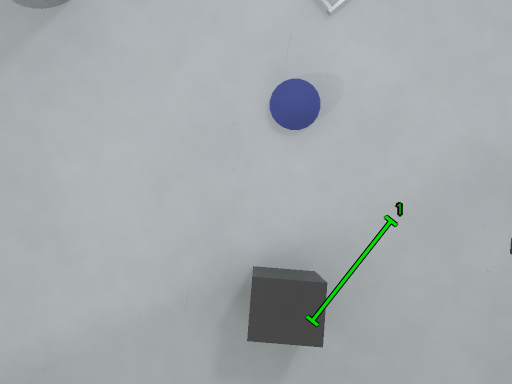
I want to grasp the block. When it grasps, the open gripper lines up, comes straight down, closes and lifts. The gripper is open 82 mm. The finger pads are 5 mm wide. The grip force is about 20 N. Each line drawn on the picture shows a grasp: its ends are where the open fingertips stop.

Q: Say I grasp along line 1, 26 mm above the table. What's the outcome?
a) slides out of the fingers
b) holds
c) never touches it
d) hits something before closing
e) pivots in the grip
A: d
